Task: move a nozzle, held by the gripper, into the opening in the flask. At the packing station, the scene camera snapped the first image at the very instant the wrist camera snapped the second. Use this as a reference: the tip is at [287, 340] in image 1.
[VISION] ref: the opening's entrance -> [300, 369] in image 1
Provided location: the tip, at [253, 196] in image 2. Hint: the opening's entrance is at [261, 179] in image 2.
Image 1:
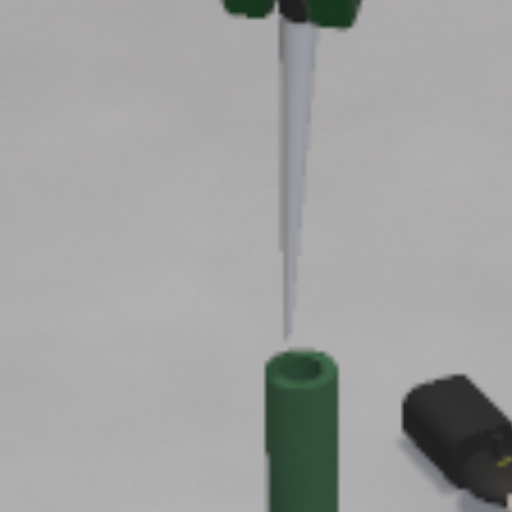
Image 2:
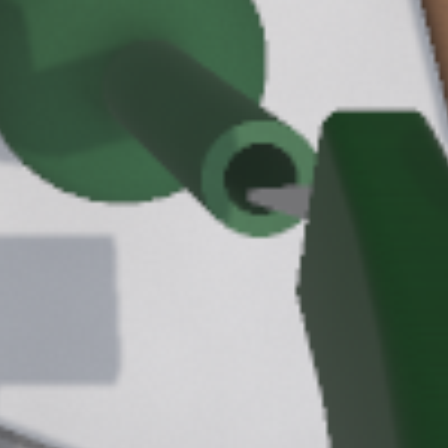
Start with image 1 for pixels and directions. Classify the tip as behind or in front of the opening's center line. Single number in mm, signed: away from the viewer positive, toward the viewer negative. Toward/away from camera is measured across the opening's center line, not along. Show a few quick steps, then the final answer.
Image 1: tip at [287, 340], opening at [300, 369]
Image 2: tip at [253, 196], opening at [261, 179]
Let g be the gap along the axis, d the offset away from image 1's camera, and s the offset to the right in image 1
s ≈ -1.9 mm
In image 1 it looks 4.3 mm out along the axis: 0.84 g + 0.55 d = 4.3
In image 2 it looks 0.5 mm out along the axis: 0.32 g - 0.82 d + 0.48 s = 0.5
Solving: g = 5.0 mm, d = 0.2 mm
Answer: 0.2
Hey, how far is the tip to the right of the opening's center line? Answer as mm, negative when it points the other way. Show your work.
Tip at [287, 340], opening at [300, 369]
Gap along the axis ≈ 5.1 mm
Pushed straight in, it lands at [287, 368]
Its miss has a component of 13.0 px to the left
Scale that way ≈ 6.75 px/mm
Offset = 13.0 / 6.75 = 1.9 mm
Answer: -1.9
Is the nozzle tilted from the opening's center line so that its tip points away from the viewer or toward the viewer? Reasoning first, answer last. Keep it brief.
If it were straight, the nozzle would be seen about 57° from end-on
It's seen about 68° from end-on
Its rear end leans 68 - 57 = 11° away from the viewer, so its tip points toward the viewer
Answer: Toward
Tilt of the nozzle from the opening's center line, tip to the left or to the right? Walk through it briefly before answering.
Tip at [287, 340]
30 mm back along its center line: [294, 147]
If it were straight, that would be at [283, 164]
The difference has a component of 11.1 px to the right
At about 6.95 px/mm, that's 11.1 / 6.95 = 1.6 mm
Its rear end leans asin(1.6 / 30) = 3° that way, so its tip points to the left
Answer: Left
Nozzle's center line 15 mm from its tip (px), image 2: [297, 201]
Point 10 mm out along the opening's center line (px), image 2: [290, 203]
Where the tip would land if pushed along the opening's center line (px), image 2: [240, 183]
